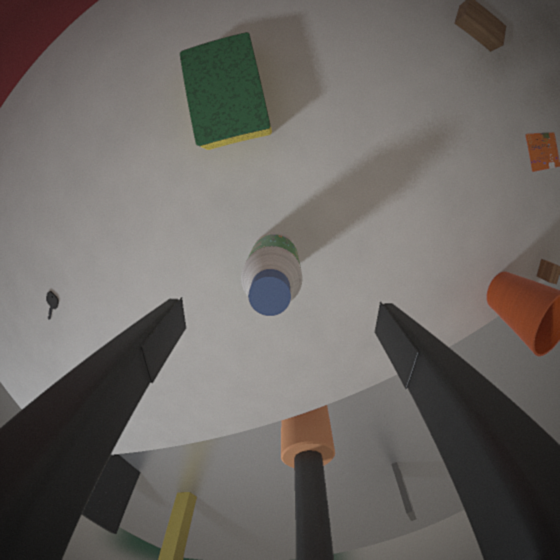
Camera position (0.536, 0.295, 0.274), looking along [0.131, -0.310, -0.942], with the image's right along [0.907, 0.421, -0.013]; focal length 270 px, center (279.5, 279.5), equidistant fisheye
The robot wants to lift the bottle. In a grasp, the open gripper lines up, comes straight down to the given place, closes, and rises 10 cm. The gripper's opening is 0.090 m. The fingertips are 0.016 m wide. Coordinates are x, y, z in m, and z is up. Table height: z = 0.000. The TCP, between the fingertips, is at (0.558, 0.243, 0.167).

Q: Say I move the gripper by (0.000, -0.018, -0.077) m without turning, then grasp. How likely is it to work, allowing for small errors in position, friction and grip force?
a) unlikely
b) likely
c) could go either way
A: b

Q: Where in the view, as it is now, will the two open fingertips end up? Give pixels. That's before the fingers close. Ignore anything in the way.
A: (211, 286) and (332, 289)

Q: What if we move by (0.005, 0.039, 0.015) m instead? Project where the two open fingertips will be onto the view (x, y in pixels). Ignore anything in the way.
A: (214, 251) and (444, 258)

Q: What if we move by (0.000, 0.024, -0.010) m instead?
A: (206, 261) and (395, 266)
